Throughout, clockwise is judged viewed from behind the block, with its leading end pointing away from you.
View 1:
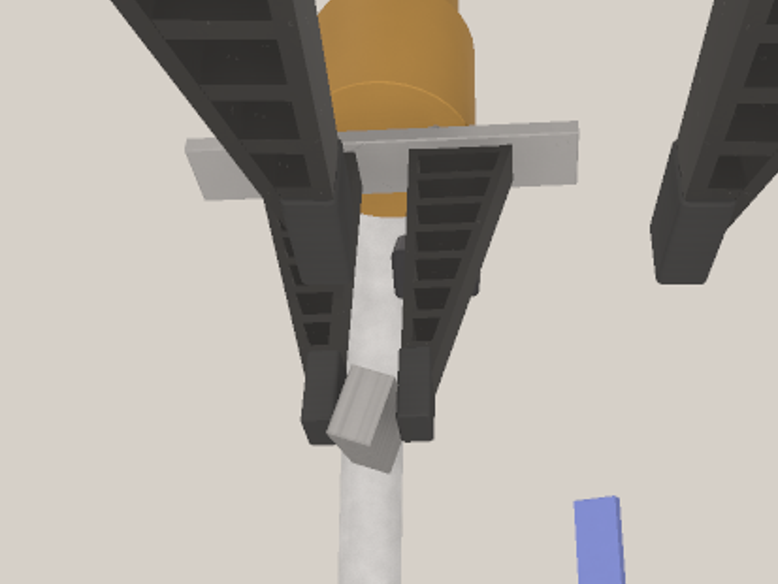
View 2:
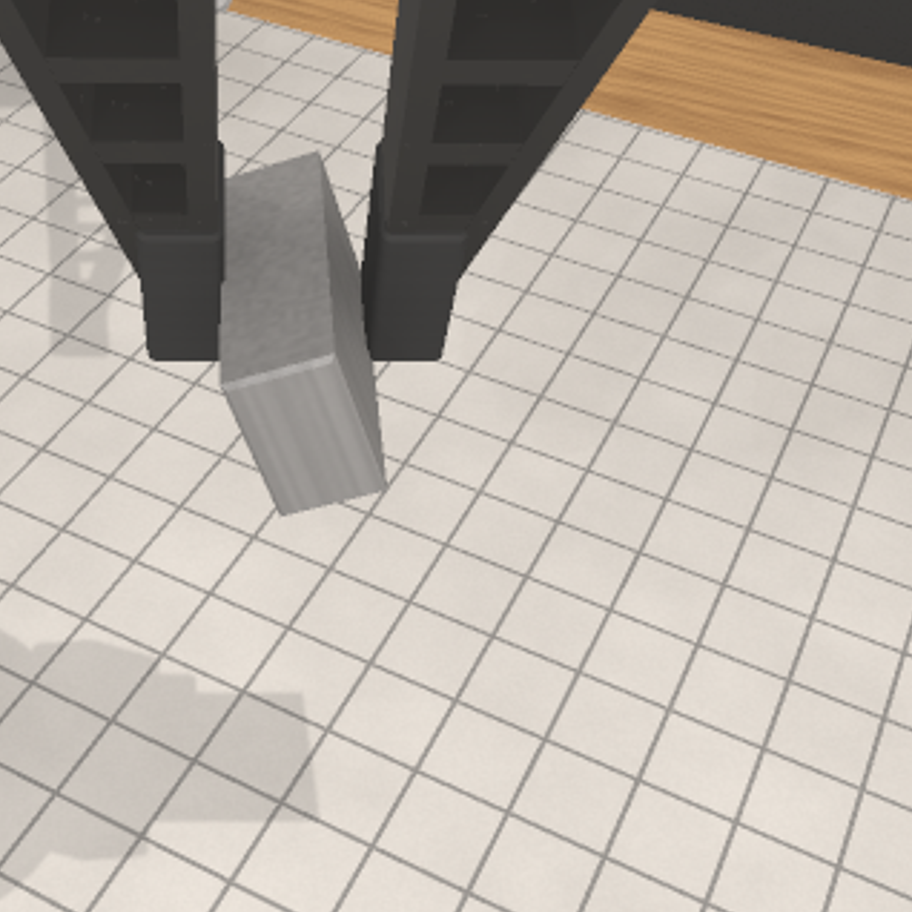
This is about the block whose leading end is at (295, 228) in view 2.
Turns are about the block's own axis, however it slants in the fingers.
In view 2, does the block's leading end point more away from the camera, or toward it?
Away
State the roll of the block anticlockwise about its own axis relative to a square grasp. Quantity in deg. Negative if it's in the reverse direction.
19
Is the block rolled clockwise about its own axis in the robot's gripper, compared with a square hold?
No
